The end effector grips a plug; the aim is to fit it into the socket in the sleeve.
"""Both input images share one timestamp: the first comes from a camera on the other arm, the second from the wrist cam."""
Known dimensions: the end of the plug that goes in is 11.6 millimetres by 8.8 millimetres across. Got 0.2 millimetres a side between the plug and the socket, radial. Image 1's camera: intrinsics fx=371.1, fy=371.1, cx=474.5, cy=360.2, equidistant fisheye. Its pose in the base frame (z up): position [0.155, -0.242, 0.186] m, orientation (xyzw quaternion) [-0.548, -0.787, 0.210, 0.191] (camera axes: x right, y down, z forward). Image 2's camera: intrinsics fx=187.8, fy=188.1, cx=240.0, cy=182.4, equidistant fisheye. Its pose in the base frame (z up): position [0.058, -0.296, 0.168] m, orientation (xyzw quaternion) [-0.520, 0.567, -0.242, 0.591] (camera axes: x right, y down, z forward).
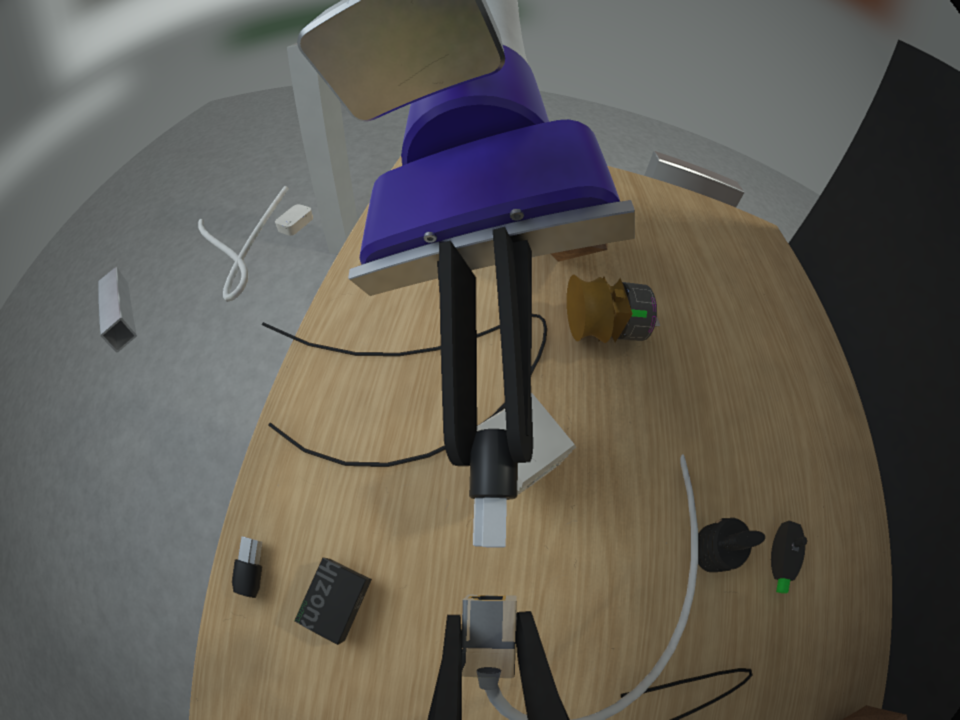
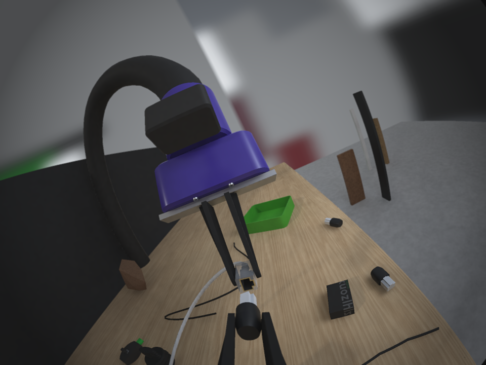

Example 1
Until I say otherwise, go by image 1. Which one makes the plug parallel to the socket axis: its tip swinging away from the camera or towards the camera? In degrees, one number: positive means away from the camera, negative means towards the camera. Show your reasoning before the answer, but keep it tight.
If it were straight, the plug would be seen about 91° from end-on
It's seen about 86° from end-on
Its tail end leans 91 - 86 = 5° towards the camera, so its tip points away from the camera
Answer: -5
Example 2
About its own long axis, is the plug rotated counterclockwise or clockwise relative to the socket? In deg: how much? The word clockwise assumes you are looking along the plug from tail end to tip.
counterclockwise, 10 degrees
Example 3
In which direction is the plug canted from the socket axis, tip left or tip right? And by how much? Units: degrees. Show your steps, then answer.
Tip at (491, 546)
30 mm back along its center line: (493, 451)
If it were straight, that would be at (493, 453)
The difference has a component of 0.9 px right
At about 3.12 px/mm, that's 0.9 / 3.12 = 0.3 mm
Its tail end leans asin(0.3 / 30) = 1° that way, so its tip points left
Answer: left, 1 degree
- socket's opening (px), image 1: (490, 597)
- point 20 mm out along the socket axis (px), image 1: (492, 534)
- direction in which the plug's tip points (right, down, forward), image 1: [-0.03, 0.91, -0.42]
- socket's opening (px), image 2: (246, 284)
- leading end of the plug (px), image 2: (247, 297)
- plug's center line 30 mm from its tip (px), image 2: (248, 326)
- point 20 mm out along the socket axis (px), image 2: (247, 301)
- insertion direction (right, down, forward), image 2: [-0.02, -0.14, 0.99]
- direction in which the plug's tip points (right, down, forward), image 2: [0.02, -0.06, 1.00]
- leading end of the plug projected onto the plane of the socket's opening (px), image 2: (246, 284)
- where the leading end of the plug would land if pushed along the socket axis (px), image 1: (490, 597)
